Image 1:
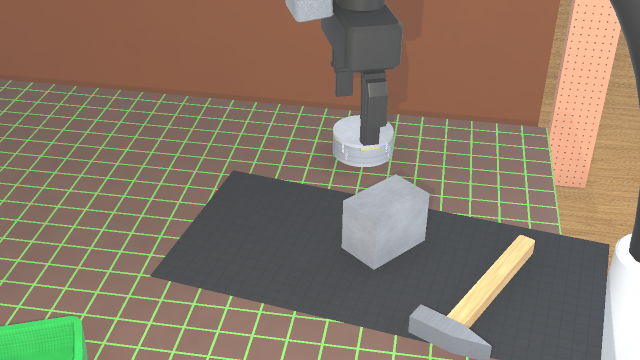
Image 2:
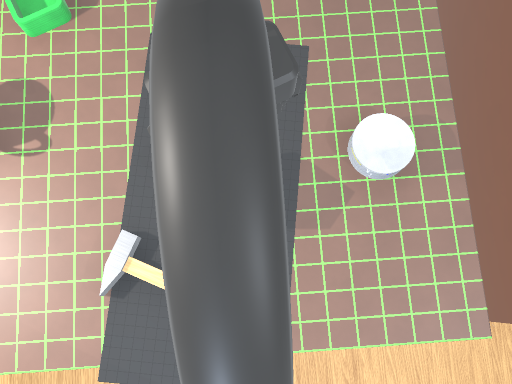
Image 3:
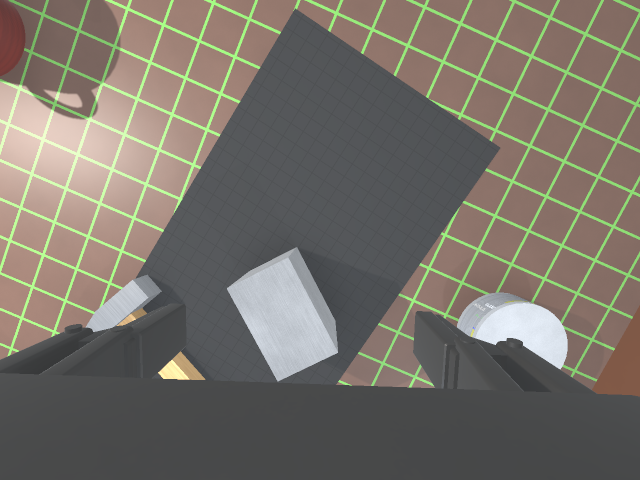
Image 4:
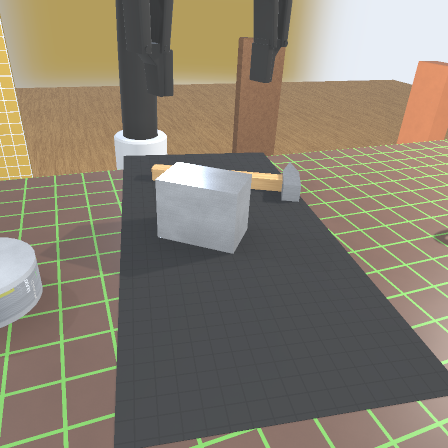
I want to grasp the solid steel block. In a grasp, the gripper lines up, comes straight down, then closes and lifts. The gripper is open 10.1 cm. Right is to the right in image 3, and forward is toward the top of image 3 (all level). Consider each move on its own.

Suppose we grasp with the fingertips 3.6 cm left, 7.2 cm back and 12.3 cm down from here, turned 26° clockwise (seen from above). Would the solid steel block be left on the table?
Yes.

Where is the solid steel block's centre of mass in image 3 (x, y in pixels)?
[288, 306]

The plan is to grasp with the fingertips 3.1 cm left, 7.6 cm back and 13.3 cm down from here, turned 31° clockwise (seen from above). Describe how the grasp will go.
It slips out of the fingers as they lift.

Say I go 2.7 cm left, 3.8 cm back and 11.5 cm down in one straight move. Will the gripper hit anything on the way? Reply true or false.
false

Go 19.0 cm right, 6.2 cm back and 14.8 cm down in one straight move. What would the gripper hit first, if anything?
The can
